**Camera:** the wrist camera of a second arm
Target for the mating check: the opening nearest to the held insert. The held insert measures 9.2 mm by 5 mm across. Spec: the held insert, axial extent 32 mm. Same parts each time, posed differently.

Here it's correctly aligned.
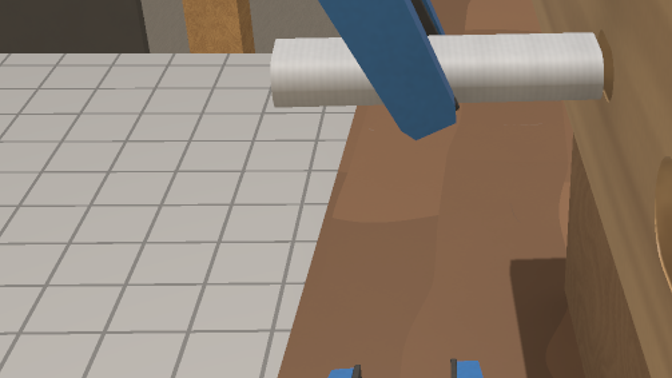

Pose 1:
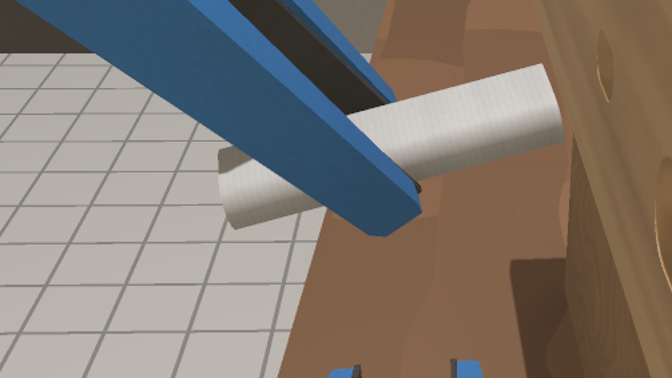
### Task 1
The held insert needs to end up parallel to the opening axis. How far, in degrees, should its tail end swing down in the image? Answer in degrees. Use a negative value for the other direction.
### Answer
-13
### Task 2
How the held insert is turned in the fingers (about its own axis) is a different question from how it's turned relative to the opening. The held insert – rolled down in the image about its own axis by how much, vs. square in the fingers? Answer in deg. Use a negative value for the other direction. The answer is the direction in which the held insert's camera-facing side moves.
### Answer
0
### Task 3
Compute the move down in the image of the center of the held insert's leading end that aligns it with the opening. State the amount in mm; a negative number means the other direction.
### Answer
-3
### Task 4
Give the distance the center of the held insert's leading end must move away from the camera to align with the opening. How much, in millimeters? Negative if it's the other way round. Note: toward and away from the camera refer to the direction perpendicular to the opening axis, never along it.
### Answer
+7
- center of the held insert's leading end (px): (553, 102)
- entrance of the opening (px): (604, 65)
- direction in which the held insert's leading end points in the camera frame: [0.97, -0.26, 0.01]

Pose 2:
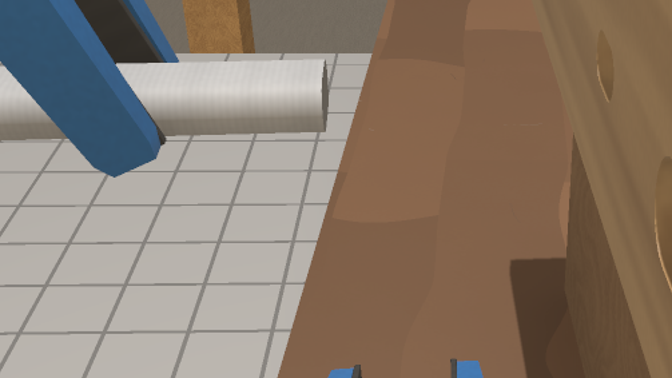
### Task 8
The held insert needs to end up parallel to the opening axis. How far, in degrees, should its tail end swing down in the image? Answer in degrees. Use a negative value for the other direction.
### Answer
0
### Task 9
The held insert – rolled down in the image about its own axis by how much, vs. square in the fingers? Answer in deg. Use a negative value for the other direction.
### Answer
0
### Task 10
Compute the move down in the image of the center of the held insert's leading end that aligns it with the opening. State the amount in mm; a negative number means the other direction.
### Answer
-2
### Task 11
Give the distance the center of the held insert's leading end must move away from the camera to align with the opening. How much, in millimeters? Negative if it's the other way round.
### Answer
+6
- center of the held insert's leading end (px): (325, 95)
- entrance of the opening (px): (604, 65)
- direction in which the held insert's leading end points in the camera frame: [1.00, -0.04, 0.08]

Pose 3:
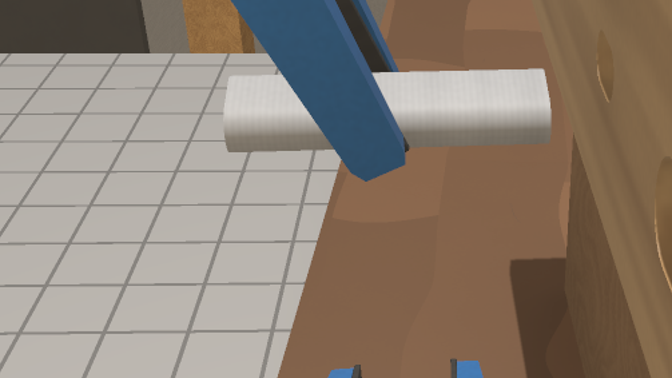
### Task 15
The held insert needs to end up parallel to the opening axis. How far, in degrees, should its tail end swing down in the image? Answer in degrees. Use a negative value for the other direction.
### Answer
0
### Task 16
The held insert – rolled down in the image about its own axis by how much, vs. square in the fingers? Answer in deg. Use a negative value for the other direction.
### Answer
+12
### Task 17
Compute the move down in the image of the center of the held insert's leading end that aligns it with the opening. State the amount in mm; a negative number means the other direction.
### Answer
-4
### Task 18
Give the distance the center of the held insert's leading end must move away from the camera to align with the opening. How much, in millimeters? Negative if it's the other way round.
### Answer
-2
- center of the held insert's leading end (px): (545, 105)
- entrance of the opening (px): (604, 65)
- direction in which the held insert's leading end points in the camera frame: [1.00, -0.04, 0.08]

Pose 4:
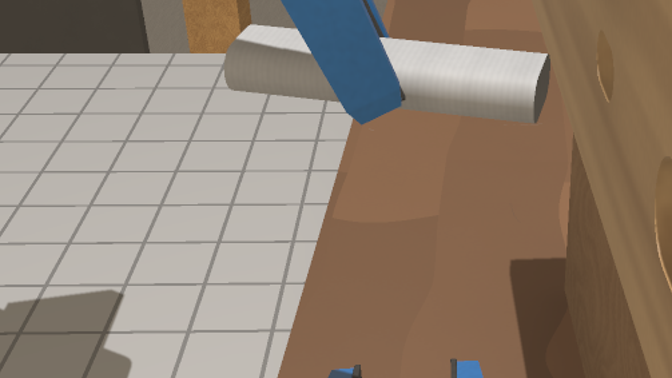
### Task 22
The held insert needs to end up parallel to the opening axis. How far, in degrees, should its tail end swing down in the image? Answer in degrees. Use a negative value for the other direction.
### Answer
+7
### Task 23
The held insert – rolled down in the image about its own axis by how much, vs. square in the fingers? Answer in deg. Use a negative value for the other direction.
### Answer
+19
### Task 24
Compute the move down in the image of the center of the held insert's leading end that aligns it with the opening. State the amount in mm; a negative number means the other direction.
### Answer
-2
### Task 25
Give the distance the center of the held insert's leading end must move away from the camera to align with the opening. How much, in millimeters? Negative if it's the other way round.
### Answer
+1
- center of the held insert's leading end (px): (542, 88)
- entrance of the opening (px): (604, 65)
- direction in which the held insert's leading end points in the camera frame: [0.98, 0.13, -0.17]

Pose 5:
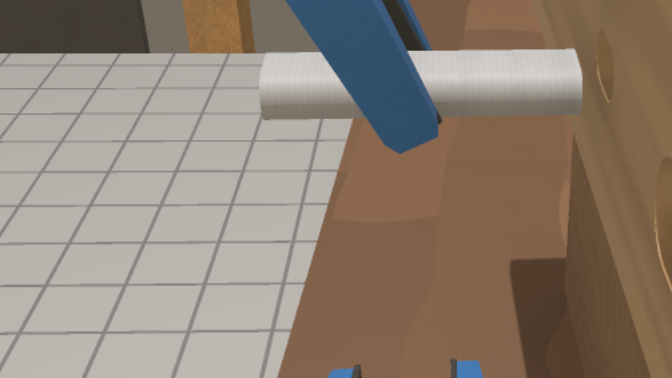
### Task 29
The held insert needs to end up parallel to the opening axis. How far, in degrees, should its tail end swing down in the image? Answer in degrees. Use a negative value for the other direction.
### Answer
+1
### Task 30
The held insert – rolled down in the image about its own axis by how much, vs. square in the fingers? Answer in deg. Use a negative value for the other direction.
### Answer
0
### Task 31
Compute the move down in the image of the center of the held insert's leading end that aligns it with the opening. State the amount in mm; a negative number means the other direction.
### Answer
-2
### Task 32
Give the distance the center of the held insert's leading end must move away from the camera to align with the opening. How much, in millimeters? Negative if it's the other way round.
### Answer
-3
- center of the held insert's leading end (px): (576, 81)
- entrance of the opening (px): (604, 65)
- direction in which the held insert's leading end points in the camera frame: [1.00, -0.02, 0.06]
